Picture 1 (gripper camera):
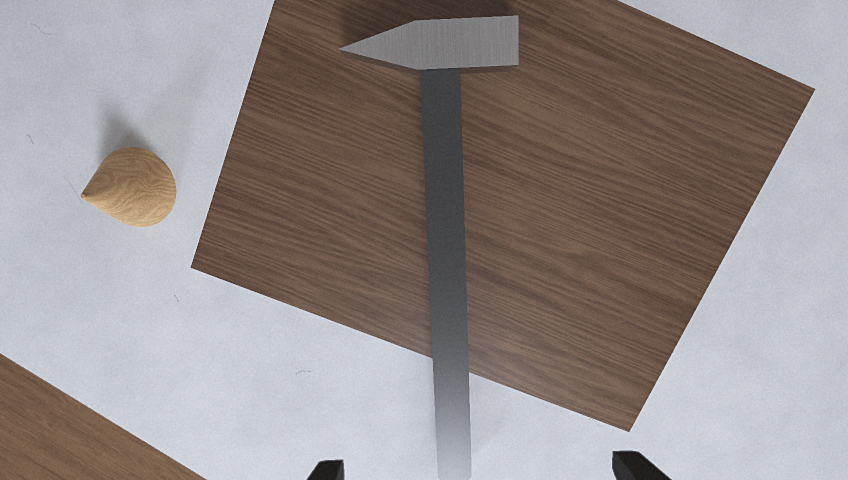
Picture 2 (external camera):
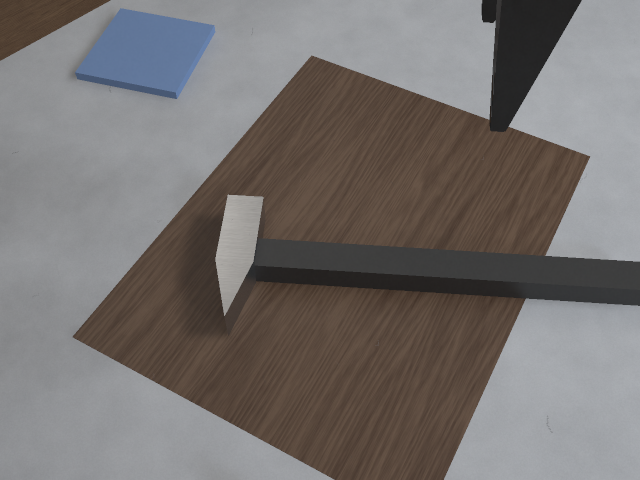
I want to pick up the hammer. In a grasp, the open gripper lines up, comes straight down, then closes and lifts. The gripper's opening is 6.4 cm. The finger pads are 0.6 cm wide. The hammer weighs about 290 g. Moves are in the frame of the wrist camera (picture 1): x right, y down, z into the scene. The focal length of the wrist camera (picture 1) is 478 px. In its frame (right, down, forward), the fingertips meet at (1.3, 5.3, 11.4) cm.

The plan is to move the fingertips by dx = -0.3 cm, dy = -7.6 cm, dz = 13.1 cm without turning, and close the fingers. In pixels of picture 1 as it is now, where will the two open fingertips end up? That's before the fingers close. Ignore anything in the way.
(380, 198) and (504, 193)

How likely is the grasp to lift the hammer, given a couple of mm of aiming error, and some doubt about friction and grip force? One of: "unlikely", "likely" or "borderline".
borderline

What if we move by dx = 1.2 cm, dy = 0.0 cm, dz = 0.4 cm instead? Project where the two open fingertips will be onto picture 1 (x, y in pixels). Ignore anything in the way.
(396, 459) and (654, 451)

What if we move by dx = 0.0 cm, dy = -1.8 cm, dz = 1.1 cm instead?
(351, 379) and (595, 371)

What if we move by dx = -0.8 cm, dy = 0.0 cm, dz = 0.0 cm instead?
(312, 467) and (580, 459)
